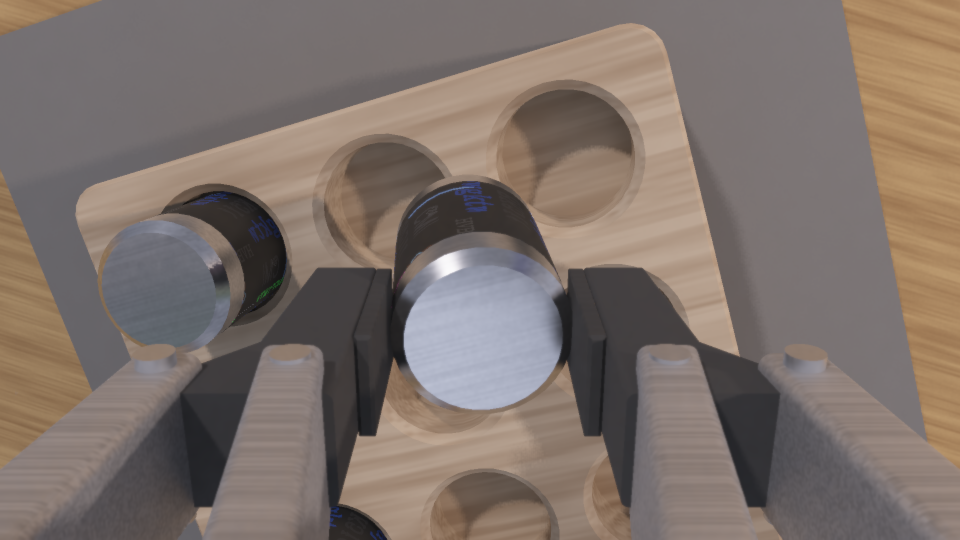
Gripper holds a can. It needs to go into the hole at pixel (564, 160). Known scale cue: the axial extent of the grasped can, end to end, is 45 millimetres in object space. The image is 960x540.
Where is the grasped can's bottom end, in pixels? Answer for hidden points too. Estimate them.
[466, 239]
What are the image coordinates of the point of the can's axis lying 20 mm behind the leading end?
[473, 277]
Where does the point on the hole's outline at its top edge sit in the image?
[566, 89]
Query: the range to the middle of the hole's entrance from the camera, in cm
17.9 cm
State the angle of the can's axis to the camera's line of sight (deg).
19
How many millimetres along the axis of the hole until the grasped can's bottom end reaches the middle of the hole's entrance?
Hard to tell from nearly end-on: roughly 11 to 30 mm. A look from the side would help.
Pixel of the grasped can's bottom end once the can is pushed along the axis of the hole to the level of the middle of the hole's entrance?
[478, 222]
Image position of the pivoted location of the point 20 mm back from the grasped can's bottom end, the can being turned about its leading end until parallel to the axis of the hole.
[450, 264]
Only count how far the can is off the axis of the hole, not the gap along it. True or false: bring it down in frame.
False
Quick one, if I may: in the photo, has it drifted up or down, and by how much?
Down, 13.4 mm
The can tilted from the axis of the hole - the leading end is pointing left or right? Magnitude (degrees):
11 deg left
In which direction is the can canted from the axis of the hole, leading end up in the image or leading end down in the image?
up
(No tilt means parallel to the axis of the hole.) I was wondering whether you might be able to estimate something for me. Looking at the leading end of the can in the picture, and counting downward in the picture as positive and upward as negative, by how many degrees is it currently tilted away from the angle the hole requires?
-6°
